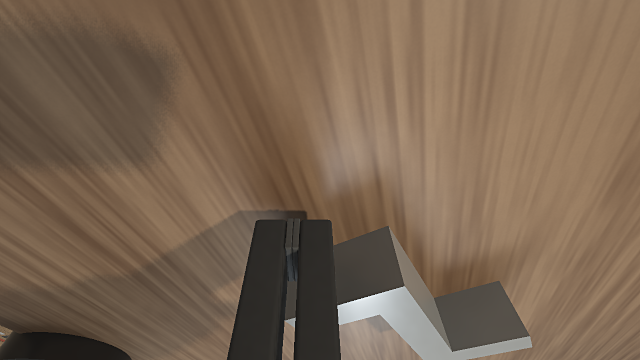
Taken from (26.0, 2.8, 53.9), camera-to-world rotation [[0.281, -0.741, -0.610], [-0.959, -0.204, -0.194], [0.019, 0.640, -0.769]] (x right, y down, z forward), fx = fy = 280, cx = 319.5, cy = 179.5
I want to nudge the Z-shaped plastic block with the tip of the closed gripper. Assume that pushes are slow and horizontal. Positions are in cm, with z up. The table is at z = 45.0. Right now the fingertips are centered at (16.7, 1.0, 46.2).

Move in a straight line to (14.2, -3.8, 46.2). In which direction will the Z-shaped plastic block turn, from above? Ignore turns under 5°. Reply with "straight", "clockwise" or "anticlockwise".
straight
